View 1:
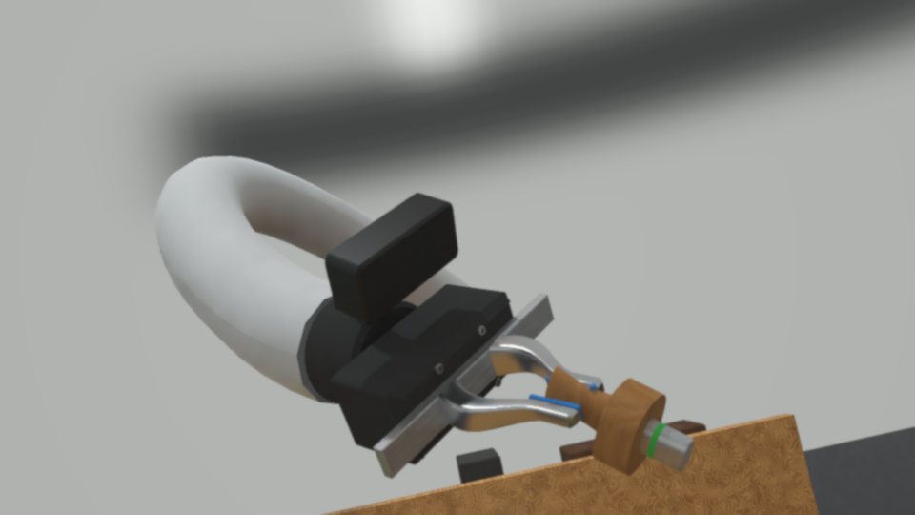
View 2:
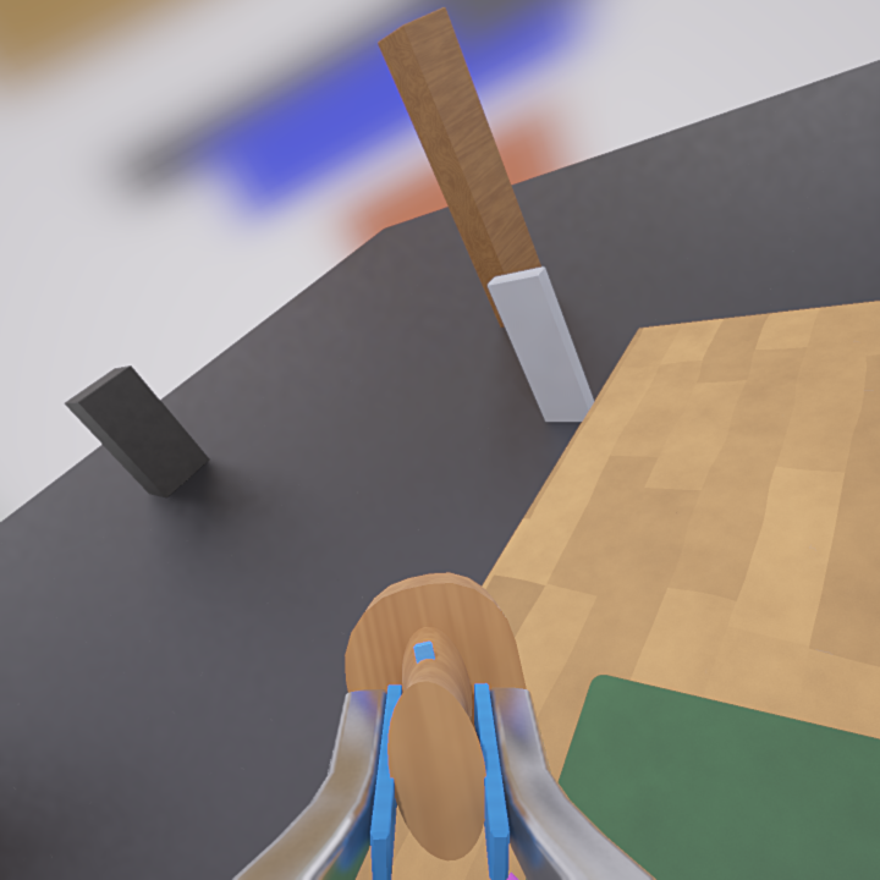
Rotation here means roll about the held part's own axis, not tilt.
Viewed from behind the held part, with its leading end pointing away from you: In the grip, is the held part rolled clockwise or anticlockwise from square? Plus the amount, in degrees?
11.4 degrees anticlockwise
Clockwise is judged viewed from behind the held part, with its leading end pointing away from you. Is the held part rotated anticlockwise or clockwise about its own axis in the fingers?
anticlockwise
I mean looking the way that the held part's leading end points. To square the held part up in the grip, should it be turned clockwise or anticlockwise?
clockwise
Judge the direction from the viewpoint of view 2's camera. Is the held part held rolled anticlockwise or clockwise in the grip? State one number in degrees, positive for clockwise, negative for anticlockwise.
-11.4
